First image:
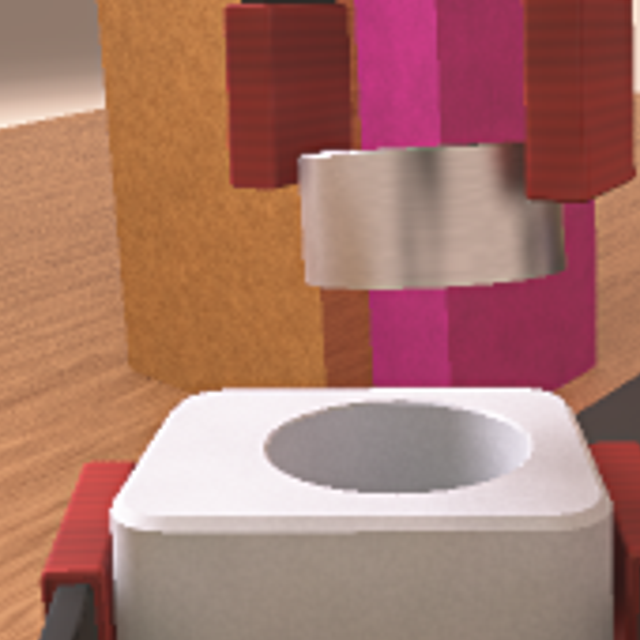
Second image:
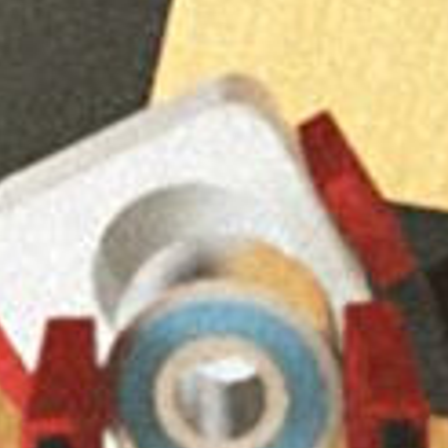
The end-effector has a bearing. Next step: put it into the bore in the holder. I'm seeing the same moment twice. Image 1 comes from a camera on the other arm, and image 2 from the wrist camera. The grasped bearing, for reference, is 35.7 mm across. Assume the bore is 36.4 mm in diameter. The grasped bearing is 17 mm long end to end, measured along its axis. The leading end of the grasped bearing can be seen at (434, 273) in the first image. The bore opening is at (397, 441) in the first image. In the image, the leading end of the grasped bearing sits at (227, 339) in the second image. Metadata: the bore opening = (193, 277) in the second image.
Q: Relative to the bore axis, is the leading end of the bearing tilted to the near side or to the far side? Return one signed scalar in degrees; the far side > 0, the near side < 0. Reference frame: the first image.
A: -6
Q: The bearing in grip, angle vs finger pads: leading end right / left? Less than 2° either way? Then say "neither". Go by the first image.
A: right
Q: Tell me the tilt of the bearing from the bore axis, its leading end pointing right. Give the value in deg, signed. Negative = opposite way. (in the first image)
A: 2
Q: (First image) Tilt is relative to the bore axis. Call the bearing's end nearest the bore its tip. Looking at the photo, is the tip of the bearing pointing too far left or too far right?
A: It's pointing too far right.
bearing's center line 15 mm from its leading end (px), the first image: (427, 164)
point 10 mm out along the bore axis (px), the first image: (395, 370)
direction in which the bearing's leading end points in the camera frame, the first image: [0.06, 1.00, -0.05]
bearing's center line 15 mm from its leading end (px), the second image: (221, 390)
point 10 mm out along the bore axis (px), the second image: (193, 306)
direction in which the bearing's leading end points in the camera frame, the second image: [0.08, -0.17, 0.98]
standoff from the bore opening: 23.7 mm
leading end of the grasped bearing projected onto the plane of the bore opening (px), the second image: (222, 265)
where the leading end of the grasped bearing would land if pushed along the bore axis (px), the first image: (438, 442)
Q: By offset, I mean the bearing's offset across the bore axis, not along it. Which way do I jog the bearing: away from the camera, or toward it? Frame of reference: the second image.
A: away
